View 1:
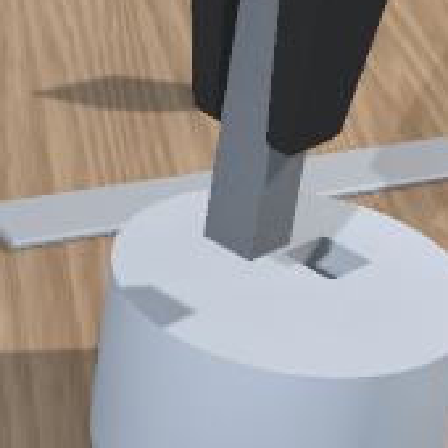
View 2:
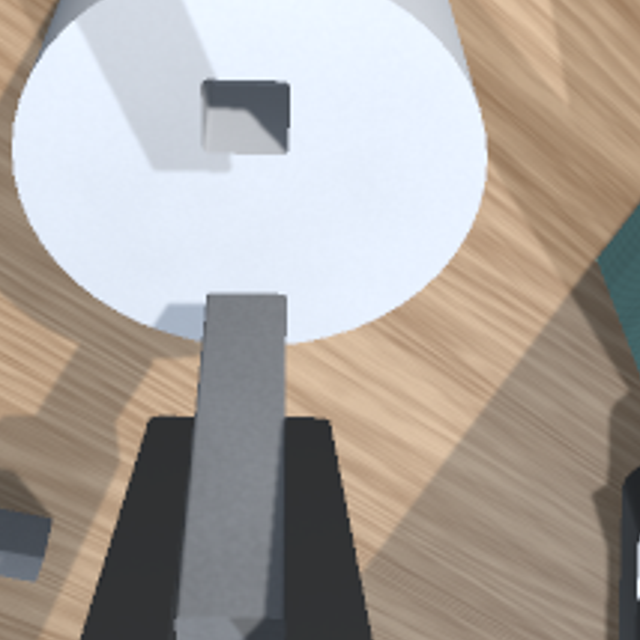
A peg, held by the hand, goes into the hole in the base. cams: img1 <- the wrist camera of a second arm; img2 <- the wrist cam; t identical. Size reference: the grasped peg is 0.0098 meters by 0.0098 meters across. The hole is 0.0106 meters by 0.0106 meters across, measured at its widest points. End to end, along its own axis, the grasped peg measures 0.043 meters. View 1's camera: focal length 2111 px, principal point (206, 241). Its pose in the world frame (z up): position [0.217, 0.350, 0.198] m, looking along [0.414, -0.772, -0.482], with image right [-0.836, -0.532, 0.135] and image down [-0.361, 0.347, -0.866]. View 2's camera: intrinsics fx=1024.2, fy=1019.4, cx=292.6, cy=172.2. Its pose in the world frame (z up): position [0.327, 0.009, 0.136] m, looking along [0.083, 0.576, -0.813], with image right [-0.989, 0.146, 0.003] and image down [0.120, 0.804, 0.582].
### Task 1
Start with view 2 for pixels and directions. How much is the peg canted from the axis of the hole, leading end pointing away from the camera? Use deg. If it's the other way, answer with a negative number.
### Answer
0
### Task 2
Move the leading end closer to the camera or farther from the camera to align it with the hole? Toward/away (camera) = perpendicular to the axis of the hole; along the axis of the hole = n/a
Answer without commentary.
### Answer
closer
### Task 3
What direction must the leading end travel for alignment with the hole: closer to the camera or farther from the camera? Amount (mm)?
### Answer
closer, 23 mm
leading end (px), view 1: (246, 239)
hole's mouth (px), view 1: (327, 257)
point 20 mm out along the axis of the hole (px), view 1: (347, 149)
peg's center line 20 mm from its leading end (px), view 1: (266, 122)
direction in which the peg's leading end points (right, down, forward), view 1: [-0.13, 0.87, 0.48]
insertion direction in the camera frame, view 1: [-0.13, 0.87, 0.48]
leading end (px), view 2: (246, 322)
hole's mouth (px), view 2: (245, 118)
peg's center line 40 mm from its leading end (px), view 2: (232, 622)
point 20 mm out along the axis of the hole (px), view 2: (238, 220)
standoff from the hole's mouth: 11 mm
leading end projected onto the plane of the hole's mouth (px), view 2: (249, 264)
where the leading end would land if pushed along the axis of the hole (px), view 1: (236, 301)
